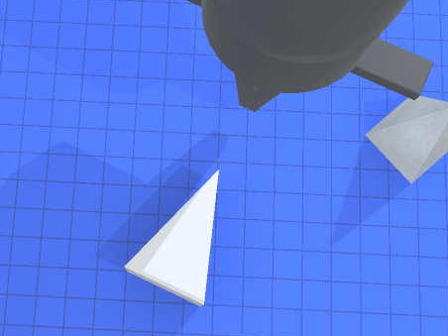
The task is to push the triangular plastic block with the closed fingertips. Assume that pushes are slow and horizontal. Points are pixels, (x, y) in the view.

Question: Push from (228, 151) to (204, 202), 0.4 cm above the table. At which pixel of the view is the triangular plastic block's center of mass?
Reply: (181, 249)

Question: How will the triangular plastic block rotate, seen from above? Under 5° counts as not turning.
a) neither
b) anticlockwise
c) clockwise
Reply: a
